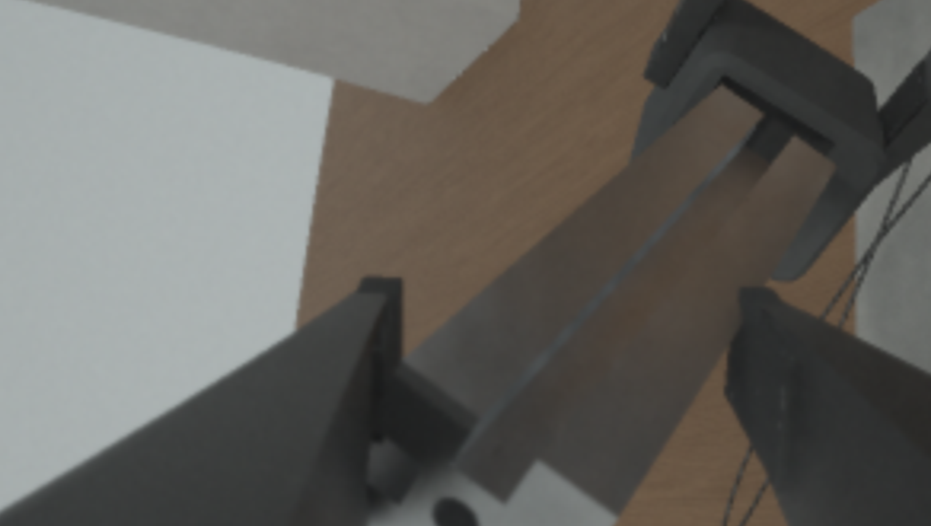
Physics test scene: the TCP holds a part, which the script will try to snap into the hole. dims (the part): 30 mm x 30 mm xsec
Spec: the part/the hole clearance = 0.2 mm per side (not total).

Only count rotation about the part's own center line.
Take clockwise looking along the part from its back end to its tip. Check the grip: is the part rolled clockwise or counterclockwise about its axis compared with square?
Clockwise
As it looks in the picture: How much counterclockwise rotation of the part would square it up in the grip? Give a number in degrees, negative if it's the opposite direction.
25.7
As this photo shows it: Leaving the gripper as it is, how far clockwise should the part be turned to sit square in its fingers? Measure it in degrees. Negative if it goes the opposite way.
-25.7
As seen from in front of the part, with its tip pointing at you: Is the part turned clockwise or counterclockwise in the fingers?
Counterclockwise
